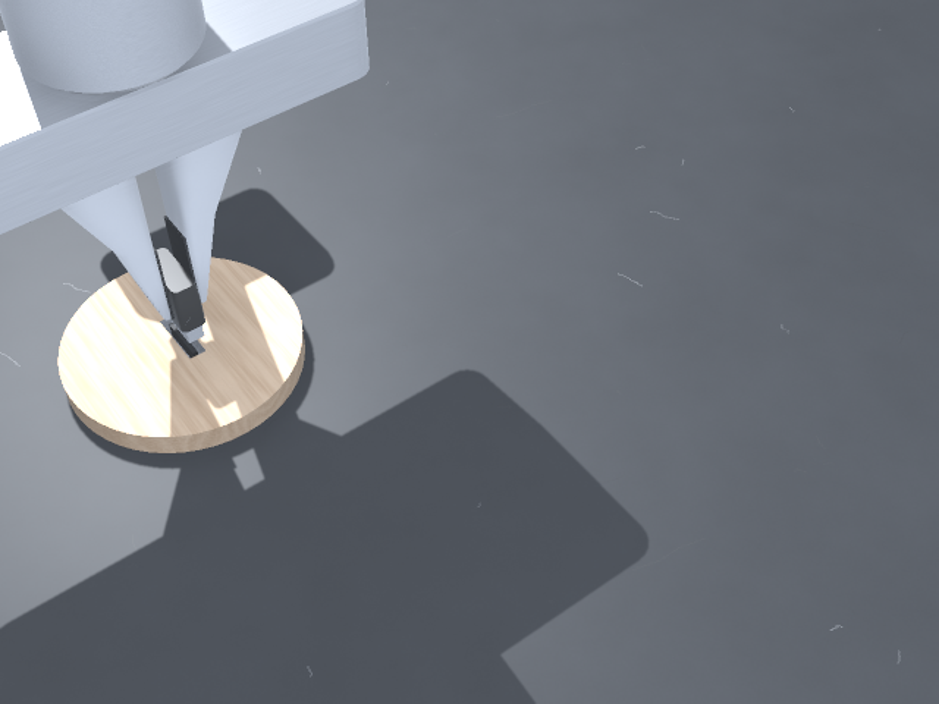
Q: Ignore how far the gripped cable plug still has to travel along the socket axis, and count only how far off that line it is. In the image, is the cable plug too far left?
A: No
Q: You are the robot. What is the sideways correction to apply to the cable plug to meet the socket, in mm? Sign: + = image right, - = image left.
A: -1.1 mm
